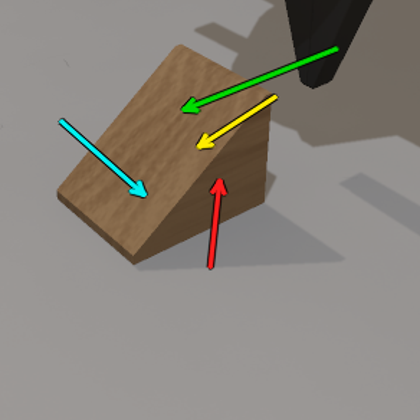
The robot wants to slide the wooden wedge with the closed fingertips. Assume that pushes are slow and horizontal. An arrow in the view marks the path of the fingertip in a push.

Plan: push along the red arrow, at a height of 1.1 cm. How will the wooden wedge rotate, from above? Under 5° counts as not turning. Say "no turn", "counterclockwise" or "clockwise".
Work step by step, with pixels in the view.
The push goes from (210, 266) to (219, 181).
In the view, it goes mostly up.
The center of mass is at (176, 157).
The push's line passes right of the center of mass.
Pushing up, right of the center of mass, turns it counterclockwise.
Answer: counterclockwise
